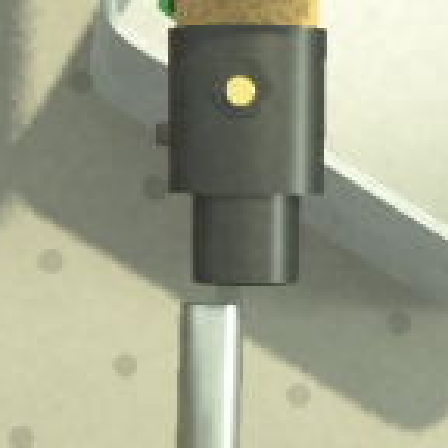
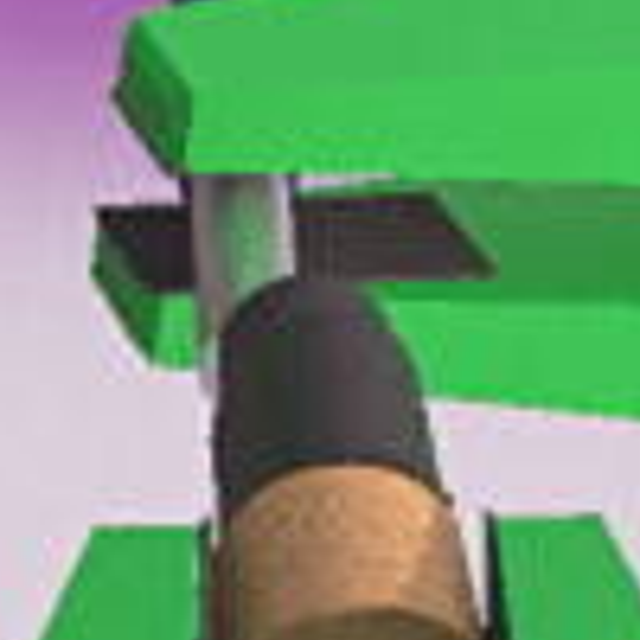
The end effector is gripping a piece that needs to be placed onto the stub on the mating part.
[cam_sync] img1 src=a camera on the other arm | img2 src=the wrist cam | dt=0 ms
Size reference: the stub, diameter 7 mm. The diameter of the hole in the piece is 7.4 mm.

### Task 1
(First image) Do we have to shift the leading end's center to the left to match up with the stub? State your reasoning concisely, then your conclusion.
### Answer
Leading end at (244,282), stub at (212,303)
Gap along the axis ≈ 2.6 mm
Pushed straight on, it lands at (243,306)
Its miss has a component of 31.6 px to the right
Scale that way ≈ 9.33 px/mm
Offset = 31.6 / 9.33 = 3.4 mm
=> yes
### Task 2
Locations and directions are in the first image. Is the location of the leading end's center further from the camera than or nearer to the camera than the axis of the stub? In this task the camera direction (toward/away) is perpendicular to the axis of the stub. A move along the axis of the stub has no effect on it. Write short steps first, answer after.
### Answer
The first image: leading end at (244,282), stub at (212,303)
The second image: leading end at (305,349), stub at (251,370)
Let g be the gap along the axis, d the offset away from the first image's camera, and s the offset to the right in the first image
s ≈ 3.4 mm
In the first image it looks 2.4 mm out along the axis: 1.0 g + 0.06 d = 2.4
In the second image it looks 3.5 mm across the axis (right is positive): -0.97 d + 0.23 s = 3.5
Solving: g = 2.6 mm, d = -2.8 mm
=> nearer
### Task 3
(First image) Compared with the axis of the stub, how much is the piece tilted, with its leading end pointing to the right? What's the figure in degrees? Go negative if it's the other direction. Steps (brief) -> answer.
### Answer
Leading end at (244,282)
20 mm back along its center line: (246,88)
If it were straight, that would be at (251,89)
The difference has a component of 4.7 px to the left
At about 9.64 px/mm, that's 4.7 / 9.64 = 0.5 mm
Its rear end leans asin(0.5 / 20) = 1° that way, so its leading end points to the right
=> 1
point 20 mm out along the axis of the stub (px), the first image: (218,114)
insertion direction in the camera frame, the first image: [-0.03, 0.99, 0.15]
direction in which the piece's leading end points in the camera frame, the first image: [-0.01, 0.98, 0.19]
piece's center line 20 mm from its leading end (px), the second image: (330,518)
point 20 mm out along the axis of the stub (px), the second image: (262,530)
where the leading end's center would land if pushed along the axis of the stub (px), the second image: (303,331)
